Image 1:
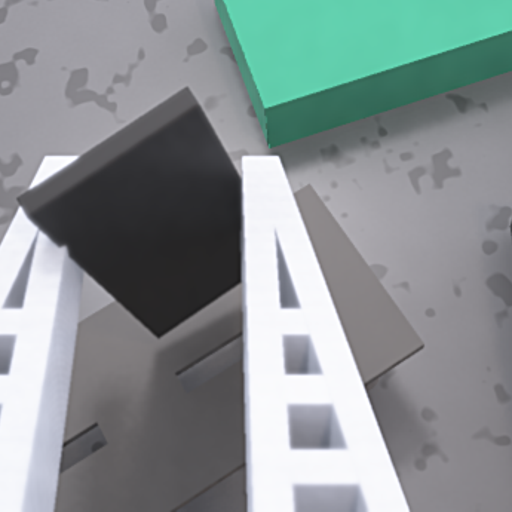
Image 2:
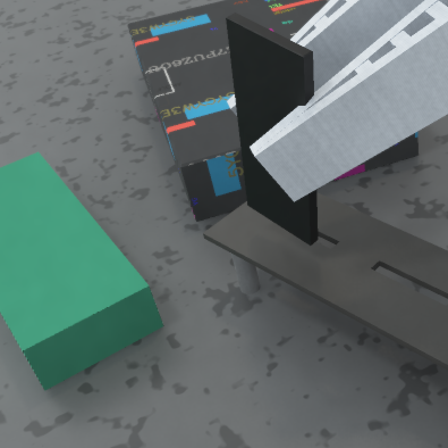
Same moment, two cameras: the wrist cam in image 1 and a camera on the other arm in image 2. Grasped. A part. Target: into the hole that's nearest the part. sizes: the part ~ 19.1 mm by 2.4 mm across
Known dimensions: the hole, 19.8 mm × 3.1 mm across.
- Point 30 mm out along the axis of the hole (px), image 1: (228, 255)
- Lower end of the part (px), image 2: (282, 223)
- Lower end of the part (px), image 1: (217, 288)
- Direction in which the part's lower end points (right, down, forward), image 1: [0.22, 0.50, 0.84]

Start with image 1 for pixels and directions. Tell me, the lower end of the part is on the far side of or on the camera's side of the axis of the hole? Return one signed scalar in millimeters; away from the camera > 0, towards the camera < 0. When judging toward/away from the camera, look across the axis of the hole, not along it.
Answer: 6

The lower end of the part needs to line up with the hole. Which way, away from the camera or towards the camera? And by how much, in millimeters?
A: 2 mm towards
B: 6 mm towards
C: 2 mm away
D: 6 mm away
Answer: B

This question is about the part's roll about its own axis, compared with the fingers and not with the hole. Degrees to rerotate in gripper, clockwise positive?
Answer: +31.1°

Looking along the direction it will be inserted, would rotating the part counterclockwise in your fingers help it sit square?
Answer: No
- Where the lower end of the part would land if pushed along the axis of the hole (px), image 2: (286, 244)

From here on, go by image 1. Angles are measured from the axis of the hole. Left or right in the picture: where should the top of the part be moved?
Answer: Right

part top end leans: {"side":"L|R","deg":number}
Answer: {"side":"L","deg":8.3}
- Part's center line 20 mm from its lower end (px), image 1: (178, 240)
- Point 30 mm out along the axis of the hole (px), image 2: (283, 117)

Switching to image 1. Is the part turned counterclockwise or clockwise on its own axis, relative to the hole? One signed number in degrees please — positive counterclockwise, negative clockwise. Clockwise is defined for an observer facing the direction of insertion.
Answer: -0.3

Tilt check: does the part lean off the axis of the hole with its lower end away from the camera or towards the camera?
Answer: Away

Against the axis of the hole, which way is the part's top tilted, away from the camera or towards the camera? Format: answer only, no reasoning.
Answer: Towards
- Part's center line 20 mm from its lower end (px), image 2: (277, 152)
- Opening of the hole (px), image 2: (303, 229)

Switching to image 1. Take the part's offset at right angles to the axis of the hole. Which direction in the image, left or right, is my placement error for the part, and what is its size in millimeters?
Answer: Left, 2 mm
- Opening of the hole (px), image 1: (246, 341)
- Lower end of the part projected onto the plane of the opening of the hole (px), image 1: (221, 305)
